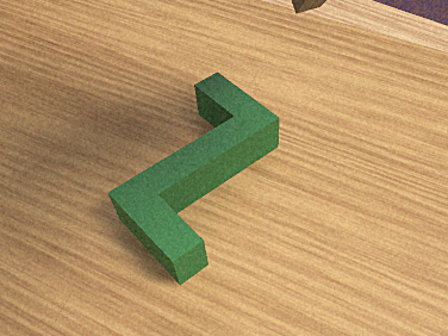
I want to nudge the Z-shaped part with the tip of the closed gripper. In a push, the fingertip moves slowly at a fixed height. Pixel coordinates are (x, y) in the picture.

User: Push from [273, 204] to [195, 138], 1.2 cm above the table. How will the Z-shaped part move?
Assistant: It slides, and turns counterclockwise by about 20° (seen from above).
